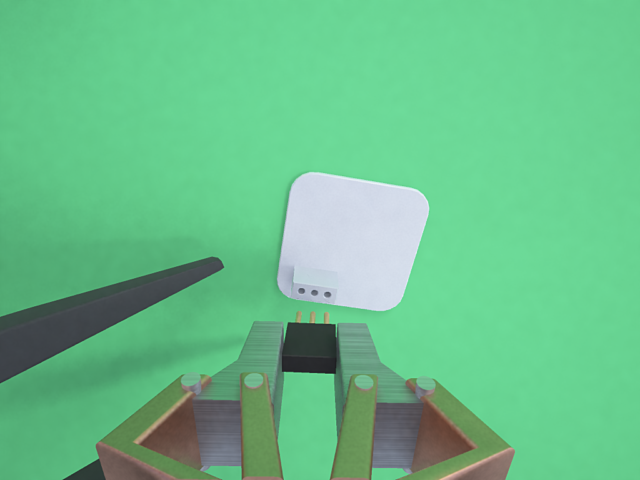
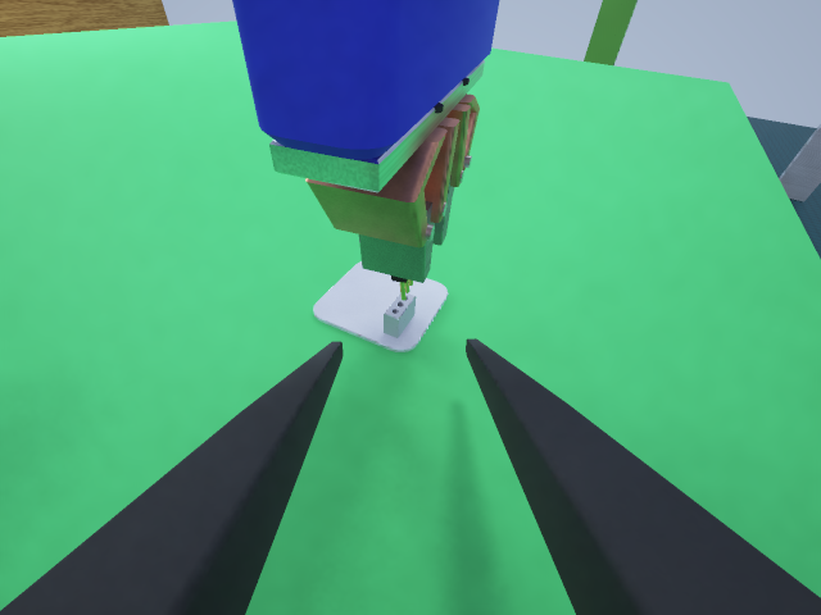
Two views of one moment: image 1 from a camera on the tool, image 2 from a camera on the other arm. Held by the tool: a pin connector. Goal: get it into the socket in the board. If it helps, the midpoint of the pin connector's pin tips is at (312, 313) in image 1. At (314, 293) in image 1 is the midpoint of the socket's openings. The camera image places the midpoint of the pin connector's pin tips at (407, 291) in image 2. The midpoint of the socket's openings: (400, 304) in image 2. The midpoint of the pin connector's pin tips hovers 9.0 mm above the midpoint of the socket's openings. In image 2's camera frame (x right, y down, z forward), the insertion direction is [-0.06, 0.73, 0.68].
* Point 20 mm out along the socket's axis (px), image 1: (314, 325)
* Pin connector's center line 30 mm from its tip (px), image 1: (309, 363)

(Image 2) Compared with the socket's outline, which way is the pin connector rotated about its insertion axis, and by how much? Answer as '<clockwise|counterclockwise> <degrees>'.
counterclockwise 8
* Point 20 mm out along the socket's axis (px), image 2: (402, 269)
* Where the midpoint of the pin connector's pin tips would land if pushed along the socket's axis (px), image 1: (313, 300)

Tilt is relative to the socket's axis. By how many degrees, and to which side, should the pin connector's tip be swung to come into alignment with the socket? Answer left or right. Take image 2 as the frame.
7 degrees, left

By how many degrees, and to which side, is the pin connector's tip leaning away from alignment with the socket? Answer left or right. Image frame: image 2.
7 degrees, right
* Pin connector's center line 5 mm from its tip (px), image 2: (406, 282)

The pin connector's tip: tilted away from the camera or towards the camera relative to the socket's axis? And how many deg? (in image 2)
0°

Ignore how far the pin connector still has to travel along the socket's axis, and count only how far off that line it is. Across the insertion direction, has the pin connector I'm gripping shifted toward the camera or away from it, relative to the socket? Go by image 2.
It has shifted toward the camera.

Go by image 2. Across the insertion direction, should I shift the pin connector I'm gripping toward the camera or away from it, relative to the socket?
I should shift it away from the camera.

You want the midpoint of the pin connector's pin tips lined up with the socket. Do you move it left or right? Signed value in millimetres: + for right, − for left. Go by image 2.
-2.9

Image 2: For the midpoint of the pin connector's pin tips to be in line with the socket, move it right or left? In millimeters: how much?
Left, 2.9 mm
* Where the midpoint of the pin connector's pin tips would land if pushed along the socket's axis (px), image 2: (406, 306)
